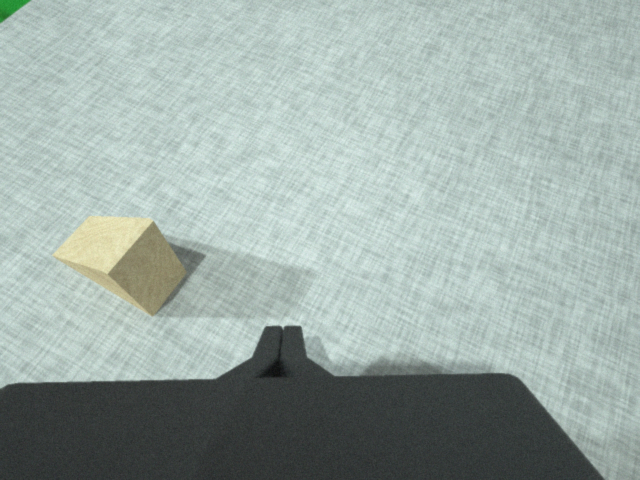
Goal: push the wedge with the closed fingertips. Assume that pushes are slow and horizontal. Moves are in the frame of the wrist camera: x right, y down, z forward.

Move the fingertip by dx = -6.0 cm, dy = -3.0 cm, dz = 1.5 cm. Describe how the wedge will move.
It slides along with almost no turn.
